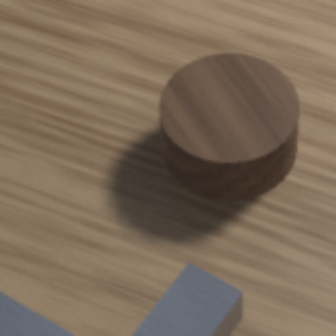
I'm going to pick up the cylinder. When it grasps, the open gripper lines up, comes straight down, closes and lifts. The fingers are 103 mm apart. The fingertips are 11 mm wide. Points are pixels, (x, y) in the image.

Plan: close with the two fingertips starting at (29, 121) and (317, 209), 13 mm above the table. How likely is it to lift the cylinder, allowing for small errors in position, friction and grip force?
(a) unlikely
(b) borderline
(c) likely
a
